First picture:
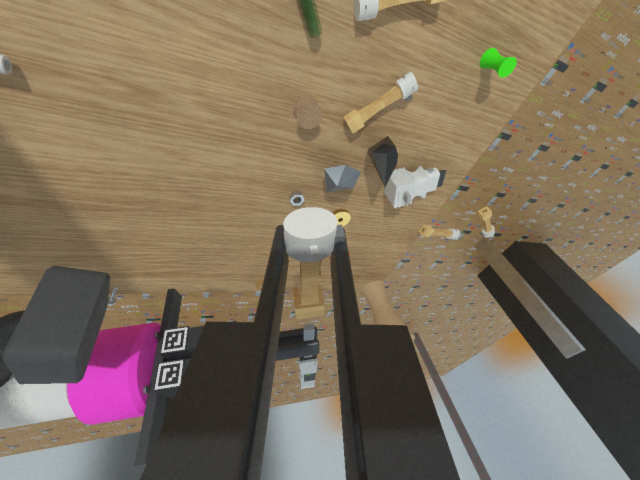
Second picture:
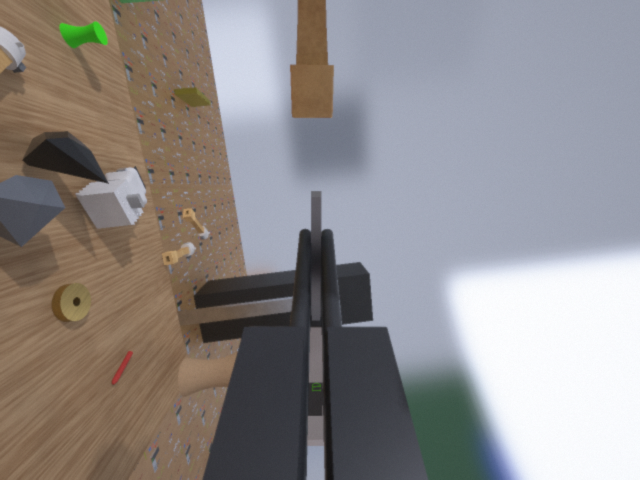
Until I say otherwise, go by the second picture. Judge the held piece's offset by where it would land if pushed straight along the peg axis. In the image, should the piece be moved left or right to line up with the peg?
Right
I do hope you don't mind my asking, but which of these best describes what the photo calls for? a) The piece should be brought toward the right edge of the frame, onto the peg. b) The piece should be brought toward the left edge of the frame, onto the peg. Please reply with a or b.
a
